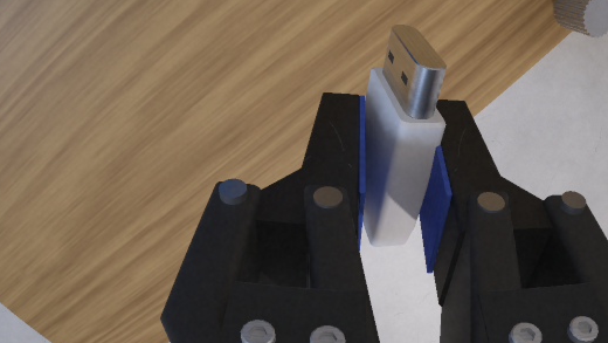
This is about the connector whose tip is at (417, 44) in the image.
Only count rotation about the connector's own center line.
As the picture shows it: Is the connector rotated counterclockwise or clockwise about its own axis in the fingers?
Counterclockwise
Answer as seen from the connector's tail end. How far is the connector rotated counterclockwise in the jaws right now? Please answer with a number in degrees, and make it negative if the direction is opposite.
-13
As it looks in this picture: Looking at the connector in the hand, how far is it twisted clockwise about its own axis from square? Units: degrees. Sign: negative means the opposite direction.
-13
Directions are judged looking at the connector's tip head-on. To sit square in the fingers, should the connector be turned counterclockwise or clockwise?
Clockwise
